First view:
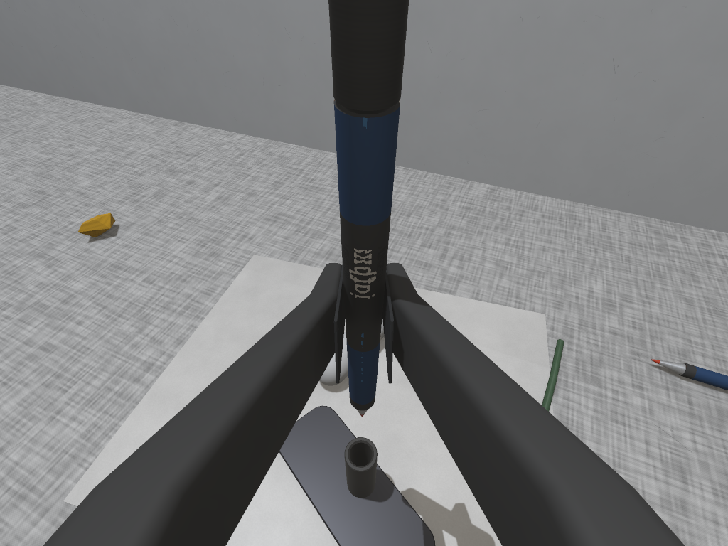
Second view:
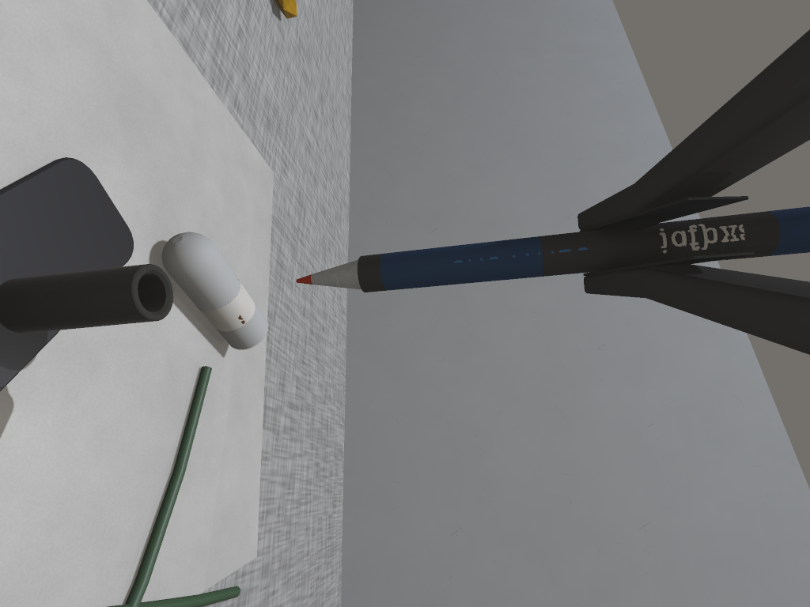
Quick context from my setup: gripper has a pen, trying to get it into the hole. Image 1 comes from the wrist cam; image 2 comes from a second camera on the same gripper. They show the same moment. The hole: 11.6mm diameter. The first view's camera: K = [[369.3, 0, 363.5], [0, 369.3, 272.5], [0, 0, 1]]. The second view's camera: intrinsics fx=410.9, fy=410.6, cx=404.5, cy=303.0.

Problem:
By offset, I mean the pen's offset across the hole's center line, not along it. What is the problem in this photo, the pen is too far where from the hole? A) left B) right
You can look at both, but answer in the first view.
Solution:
B
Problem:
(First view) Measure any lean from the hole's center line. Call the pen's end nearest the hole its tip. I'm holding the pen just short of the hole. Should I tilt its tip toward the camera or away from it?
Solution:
Toward the camera.
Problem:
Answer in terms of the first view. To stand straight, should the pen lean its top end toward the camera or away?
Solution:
away
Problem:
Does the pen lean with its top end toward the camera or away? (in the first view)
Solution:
toward
